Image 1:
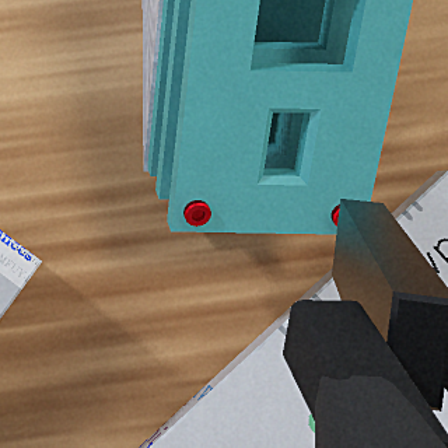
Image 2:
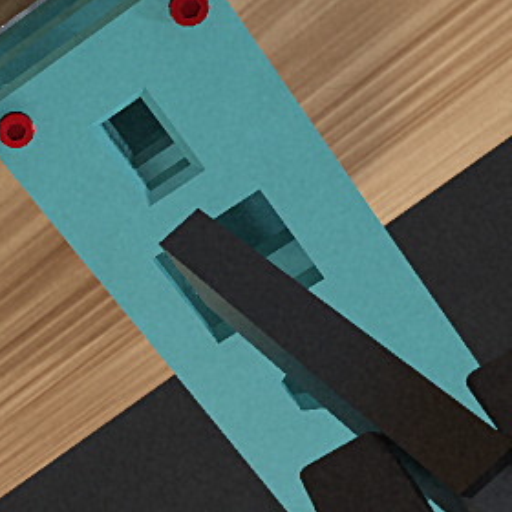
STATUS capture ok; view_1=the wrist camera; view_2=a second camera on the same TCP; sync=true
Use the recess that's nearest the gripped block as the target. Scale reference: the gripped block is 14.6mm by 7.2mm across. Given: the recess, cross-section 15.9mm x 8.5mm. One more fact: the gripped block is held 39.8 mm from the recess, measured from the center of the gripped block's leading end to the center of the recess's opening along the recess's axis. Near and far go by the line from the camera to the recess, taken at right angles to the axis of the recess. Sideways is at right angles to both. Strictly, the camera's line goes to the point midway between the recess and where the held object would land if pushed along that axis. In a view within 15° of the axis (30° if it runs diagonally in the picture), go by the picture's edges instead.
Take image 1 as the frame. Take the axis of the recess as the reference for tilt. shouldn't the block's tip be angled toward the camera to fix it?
yes
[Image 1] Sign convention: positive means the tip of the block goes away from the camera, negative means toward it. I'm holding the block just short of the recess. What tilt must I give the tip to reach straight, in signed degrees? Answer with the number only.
-21
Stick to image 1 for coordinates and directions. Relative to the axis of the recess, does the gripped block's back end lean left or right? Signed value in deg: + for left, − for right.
3
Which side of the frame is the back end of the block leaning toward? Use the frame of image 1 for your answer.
Left
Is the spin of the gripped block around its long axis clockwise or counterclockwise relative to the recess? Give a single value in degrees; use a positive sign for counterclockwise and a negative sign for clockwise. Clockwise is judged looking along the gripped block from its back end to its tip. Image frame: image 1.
0
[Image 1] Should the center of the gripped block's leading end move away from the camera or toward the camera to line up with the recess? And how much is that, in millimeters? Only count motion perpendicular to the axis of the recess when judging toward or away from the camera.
0 mm
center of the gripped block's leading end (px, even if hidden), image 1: [356, 238]
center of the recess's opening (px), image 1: [288, 147]
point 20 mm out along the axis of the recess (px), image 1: [319, 187]
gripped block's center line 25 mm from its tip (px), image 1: [379, 280]
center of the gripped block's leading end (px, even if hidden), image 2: [199, 255]
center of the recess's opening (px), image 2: [147, 148]
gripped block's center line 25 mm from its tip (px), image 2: [318, 351]
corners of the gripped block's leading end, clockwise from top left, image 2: [161, 241], [193, 211], [235, 268], [204, 296]
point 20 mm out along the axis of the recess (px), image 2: [171, 197]
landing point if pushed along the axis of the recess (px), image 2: [146, 147]
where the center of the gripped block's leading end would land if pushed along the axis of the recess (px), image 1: [288, 148]
